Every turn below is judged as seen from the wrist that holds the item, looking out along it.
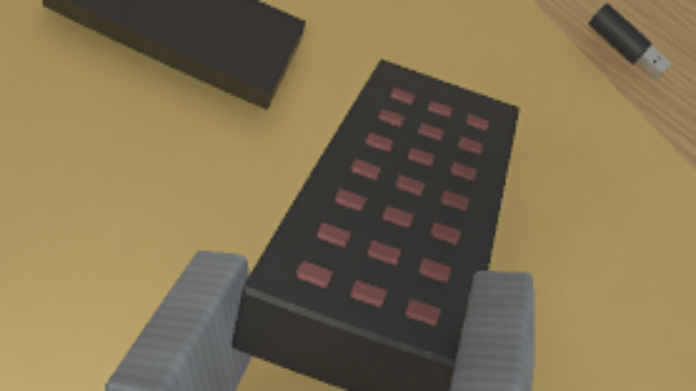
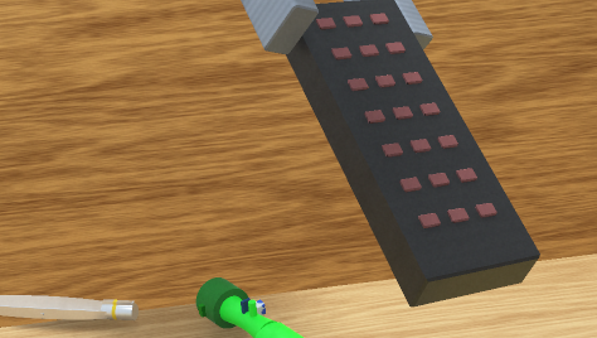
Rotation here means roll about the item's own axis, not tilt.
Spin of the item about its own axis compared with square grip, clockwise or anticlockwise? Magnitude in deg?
19° clockwise
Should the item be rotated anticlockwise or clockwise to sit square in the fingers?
Anticlockwise
